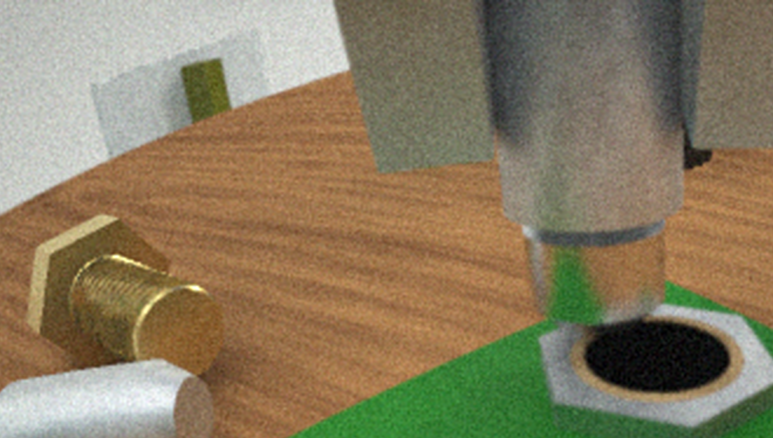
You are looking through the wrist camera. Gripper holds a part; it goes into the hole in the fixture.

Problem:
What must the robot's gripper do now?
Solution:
Swing the part's top 2° toward the camera, pivoting on its leading end. Shift the part 6.9 mm right and 7.1 mm toward the camera. Then guide it straight in.
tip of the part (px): (598, 313)
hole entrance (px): (657, 354)
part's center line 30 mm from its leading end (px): (585, 66)
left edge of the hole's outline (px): (583, 355)
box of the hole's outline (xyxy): [583, 320, 731, 394]
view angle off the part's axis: 65°
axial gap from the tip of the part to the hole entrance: 1.8 mm
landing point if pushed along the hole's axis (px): (598, 326)
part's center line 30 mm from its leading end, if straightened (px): (588, 67)
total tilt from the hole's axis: 2°
